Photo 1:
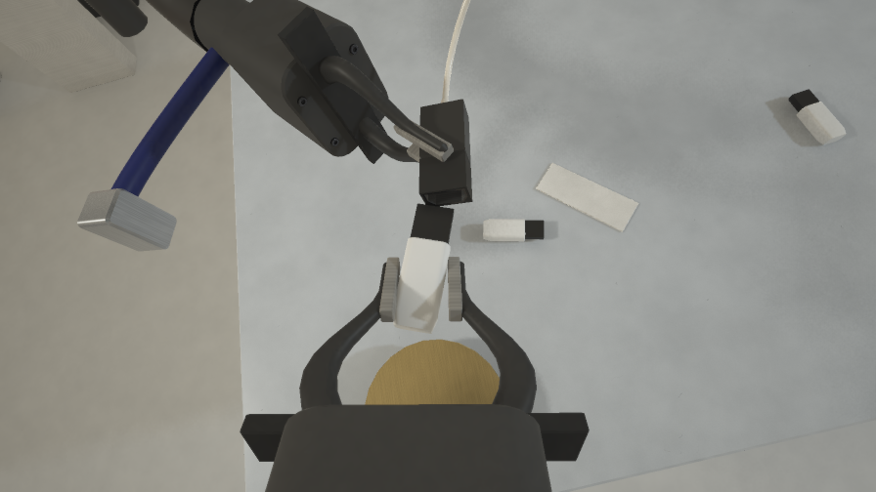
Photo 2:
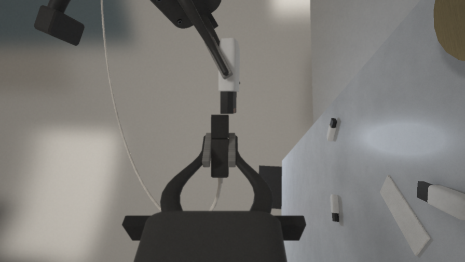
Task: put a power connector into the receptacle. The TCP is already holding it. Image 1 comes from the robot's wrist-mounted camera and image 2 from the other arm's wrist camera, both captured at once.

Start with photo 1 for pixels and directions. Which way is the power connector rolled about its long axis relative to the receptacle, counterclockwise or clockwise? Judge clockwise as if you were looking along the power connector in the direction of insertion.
clockwise

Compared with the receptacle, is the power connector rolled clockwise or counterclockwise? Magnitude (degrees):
clockwise, 13.8°

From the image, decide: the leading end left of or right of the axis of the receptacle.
left

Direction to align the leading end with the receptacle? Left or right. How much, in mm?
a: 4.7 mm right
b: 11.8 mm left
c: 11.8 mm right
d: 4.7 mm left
a

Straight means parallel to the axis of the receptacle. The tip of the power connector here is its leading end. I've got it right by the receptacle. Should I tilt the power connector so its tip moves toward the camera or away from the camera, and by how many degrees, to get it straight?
Tip away from the camera, 3.4°

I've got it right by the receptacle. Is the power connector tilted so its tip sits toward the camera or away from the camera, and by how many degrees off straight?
Tip toward the camera, 3.4°

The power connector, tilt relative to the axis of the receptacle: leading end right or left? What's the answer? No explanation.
right

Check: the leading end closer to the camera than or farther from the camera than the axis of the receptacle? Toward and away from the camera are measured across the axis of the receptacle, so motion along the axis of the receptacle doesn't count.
farther

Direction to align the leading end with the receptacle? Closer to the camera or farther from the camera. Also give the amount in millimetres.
closer, 8.5 mm
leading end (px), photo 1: x=436, y=210
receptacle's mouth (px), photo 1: x=446, y=197
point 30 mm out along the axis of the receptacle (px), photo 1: x=447, y=260
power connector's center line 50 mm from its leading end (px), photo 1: x=415, y=316
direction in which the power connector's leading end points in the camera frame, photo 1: [0.17, -0.93, 0.34]
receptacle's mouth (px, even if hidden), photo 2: x=220, y=116
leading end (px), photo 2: x=228, y=113
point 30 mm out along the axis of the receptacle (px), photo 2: x=220, y=80
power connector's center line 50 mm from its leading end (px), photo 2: x=229, y=47
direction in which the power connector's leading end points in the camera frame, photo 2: [-0.01, 0.99, 0.15]
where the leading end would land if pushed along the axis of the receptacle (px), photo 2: x=228, y=115
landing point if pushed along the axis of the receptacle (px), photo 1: x=436, y=207

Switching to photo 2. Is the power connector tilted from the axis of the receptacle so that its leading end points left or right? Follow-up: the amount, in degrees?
left, 0.3°

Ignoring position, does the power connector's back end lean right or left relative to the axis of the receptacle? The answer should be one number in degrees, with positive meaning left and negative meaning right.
-0.3
